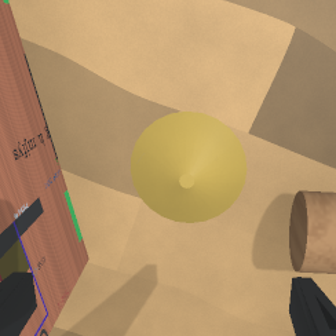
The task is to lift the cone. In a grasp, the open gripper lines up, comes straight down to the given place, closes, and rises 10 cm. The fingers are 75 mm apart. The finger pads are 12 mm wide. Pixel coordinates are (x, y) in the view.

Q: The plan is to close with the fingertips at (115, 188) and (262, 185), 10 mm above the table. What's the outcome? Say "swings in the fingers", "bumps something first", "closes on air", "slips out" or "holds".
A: slips out
